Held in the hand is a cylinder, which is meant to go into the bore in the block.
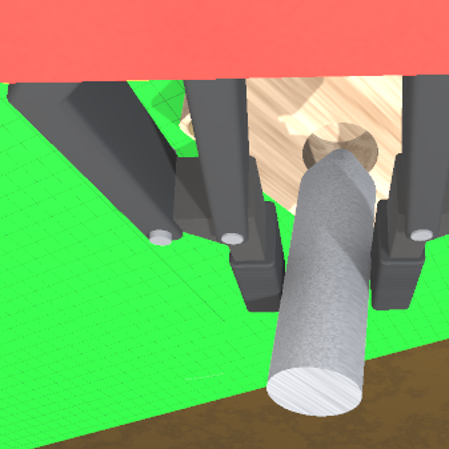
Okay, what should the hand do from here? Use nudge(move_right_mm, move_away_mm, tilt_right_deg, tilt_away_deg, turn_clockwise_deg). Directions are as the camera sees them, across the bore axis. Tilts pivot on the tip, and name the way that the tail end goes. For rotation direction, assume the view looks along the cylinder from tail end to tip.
nudge(-0.3, 5.6, 6, 0, 0)
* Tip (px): [341, 159]
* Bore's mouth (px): [340, 154]
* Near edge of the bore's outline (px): [339, 122]
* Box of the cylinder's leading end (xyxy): [327, 148, 354, 170]
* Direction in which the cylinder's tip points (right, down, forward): [0.09, -0.81, 0.58]
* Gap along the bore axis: 10 mm
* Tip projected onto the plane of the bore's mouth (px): [340, 140]
